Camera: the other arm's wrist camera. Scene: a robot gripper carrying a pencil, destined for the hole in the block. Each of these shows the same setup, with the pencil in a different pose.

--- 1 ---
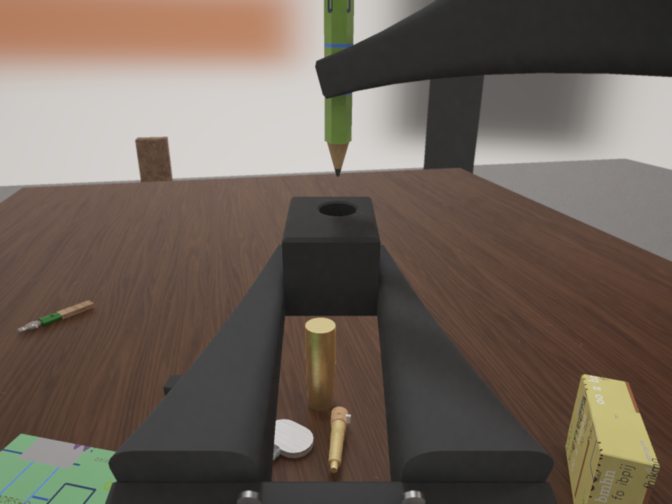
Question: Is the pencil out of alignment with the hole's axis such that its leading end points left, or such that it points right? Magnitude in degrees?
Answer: 0°

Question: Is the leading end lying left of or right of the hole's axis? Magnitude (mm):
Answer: 0.0 mm

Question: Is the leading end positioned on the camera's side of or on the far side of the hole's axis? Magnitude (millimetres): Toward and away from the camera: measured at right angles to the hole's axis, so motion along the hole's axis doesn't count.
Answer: 0.0 mm
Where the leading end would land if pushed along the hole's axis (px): [337, 208]
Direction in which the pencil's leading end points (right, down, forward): [0.00, 0.89, 0.45]

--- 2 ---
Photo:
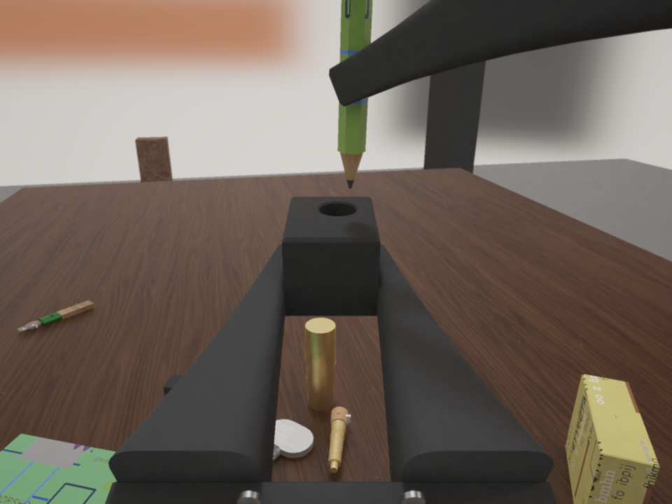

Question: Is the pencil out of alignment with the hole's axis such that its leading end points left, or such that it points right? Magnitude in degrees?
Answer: 1° left

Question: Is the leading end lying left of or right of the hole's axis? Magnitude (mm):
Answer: 4.2 mm right

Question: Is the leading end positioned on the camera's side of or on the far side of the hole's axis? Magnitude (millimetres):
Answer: 7.9 mm to the camera's side
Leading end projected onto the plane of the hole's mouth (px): [349, 217]
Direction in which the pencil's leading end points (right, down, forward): [-0.02, 0.91, 0.41]

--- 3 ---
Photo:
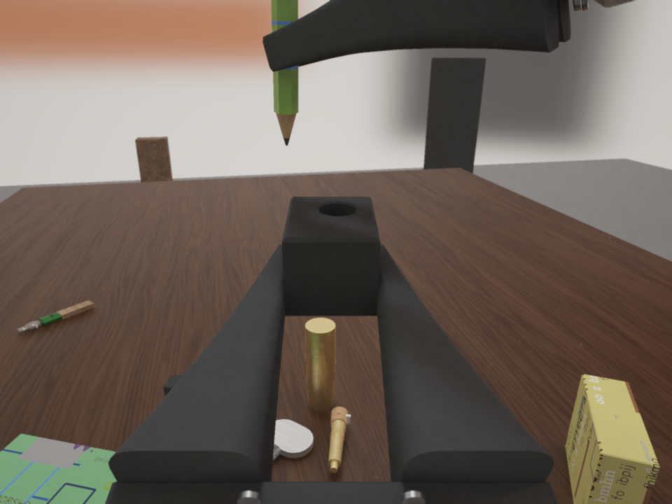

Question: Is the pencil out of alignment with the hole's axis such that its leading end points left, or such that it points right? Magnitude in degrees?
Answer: 2° left

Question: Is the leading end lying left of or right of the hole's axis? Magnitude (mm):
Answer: 18.3 mm left

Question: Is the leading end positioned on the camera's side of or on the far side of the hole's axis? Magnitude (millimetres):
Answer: 20.8 mm to the far side
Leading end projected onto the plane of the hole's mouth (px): [288, 189]
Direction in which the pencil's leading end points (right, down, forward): [-0.03, 0.89, 0.45]

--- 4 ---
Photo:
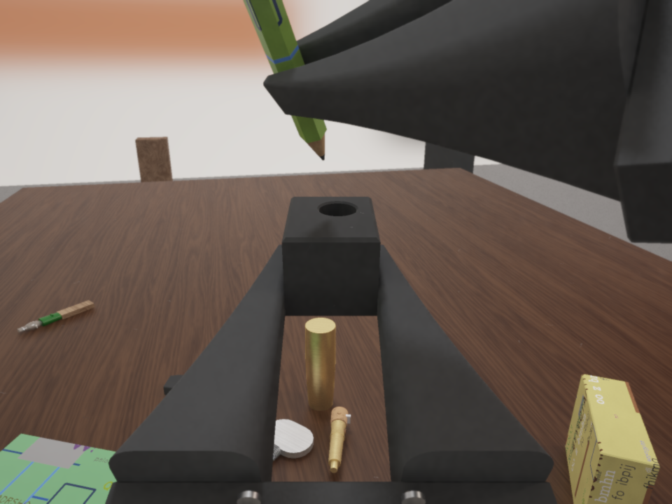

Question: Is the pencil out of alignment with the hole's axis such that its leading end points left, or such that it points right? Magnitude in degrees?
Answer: 14° right

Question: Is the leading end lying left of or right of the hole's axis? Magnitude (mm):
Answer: 4.9 mm left

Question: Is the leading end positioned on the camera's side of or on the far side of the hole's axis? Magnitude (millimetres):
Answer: 2.7 mm to the camera's side
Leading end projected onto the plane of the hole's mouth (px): [323, 211]
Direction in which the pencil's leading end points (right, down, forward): [0.25, 0.53, 0.81]
